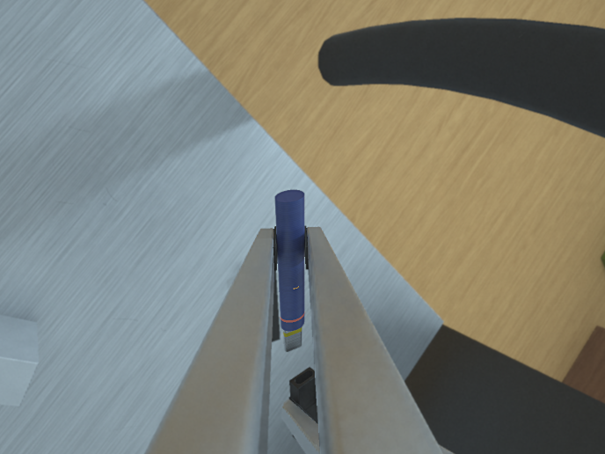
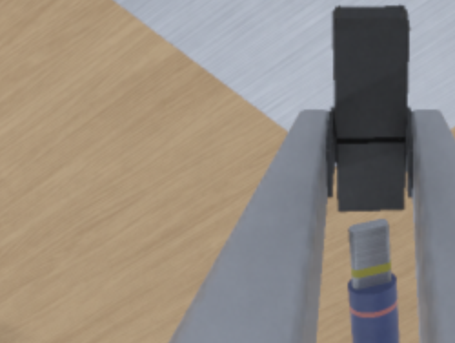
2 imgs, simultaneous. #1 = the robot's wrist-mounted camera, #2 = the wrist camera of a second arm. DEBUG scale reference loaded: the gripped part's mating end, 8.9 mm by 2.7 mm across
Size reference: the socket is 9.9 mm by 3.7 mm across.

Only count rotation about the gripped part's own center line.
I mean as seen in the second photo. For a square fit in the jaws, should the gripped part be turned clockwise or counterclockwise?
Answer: Counterclockwise
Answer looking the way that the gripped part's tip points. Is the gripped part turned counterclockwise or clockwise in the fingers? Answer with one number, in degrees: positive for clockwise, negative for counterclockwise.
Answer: -26
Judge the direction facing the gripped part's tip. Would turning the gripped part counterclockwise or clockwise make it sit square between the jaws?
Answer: Counterclockwise
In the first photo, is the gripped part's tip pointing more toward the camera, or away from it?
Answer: Away
